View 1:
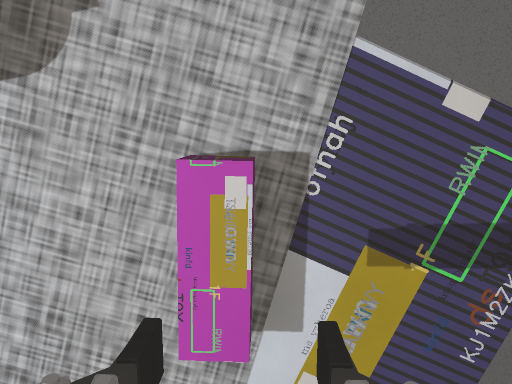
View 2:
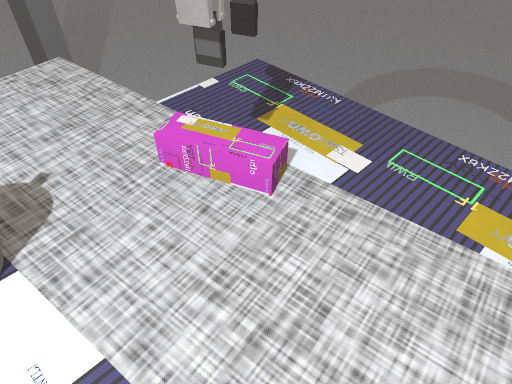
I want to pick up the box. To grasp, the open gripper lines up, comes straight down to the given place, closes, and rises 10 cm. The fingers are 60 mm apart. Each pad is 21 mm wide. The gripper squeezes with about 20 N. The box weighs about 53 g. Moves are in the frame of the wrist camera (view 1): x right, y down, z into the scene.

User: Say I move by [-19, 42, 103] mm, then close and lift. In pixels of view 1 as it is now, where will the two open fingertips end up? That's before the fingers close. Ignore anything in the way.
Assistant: [173, 345] and [263, 347]

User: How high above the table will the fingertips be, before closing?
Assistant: 23 mm

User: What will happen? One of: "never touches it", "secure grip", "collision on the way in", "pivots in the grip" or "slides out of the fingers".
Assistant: secure grip
